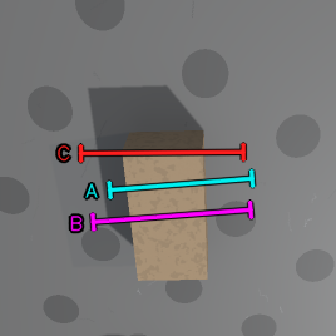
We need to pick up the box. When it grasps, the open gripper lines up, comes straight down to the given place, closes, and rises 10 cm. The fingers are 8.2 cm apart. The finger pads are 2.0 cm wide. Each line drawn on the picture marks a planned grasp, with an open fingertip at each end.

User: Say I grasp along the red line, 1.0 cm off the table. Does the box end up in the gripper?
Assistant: Yes
